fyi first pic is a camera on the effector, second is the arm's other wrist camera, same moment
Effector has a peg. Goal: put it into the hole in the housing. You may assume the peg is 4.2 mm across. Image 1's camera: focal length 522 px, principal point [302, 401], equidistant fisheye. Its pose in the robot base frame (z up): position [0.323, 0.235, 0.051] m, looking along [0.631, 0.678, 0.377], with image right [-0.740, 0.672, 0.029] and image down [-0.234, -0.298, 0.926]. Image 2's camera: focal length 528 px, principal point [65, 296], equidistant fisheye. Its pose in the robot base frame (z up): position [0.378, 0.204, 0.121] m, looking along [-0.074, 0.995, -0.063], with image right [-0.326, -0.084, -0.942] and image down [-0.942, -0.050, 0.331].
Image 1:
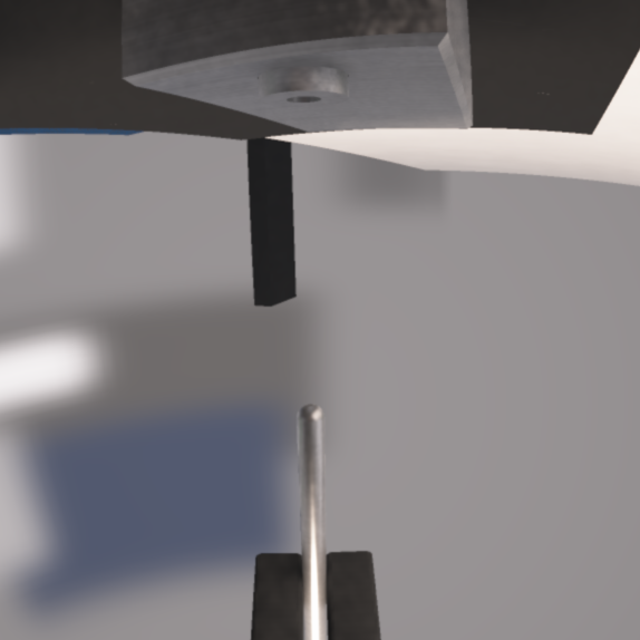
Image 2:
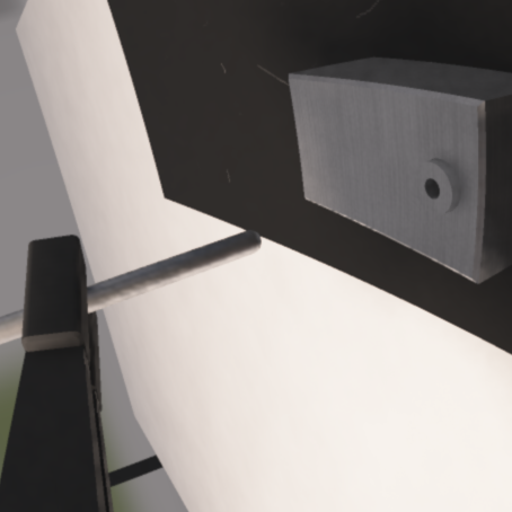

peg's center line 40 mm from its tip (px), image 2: [39, 316]
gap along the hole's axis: 42.2 mm
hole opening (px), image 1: [303, 99]

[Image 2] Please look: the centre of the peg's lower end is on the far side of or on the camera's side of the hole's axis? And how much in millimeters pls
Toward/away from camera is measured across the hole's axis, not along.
far side, 1.8 mm

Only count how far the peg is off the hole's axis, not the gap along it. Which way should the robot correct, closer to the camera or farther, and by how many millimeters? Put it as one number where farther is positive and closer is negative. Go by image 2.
-1.8 mm

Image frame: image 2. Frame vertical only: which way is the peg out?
Toward the top

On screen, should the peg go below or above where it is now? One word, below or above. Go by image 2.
below
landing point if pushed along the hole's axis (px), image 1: [301, 103]
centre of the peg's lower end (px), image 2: [259, 238]
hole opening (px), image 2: [432, 188]
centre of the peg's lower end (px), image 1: [310, 405]
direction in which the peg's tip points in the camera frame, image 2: [0.94, -0.33, 0.06]
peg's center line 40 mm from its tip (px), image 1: [315, 605]
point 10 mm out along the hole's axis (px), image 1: [306, 175]
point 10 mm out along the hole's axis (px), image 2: [400, 200]
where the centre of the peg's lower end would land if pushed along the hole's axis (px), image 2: [422, 179]

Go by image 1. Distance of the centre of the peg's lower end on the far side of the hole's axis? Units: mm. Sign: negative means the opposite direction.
3.0

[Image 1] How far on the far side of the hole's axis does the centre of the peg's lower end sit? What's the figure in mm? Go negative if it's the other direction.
3.0
